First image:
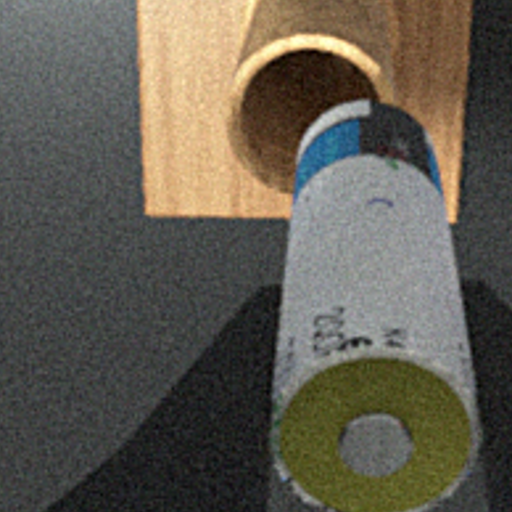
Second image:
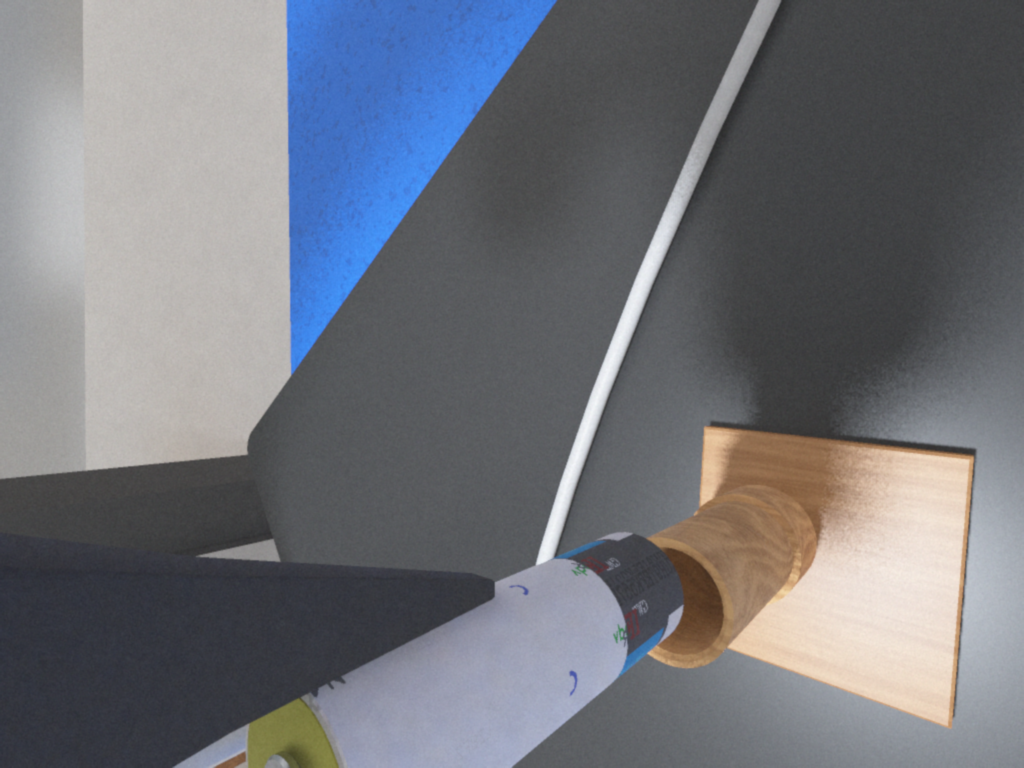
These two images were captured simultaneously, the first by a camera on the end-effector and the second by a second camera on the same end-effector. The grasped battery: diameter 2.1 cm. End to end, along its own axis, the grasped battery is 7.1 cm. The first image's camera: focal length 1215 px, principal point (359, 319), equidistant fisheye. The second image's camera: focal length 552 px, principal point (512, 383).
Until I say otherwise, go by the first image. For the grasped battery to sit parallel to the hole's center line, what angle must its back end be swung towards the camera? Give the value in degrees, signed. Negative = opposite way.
0
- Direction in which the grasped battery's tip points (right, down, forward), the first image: [-0.01, -0.49, 0.87]
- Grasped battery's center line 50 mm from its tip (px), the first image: (372, 337)
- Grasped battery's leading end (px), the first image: (367, 166)
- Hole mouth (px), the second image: (668, 601)
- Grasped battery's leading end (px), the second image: (632, 586)
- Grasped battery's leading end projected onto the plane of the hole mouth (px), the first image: (366, 122)
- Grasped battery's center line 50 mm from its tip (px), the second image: (443, 699)
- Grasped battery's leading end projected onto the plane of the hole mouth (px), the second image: (672, 562)
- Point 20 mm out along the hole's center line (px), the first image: (306, 165)
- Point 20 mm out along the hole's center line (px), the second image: (625, 632)
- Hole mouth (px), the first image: (310, 118)
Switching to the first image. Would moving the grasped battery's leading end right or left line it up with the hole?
Left
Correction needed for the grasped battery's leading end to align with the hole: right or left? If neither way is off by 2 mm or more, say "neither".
Left
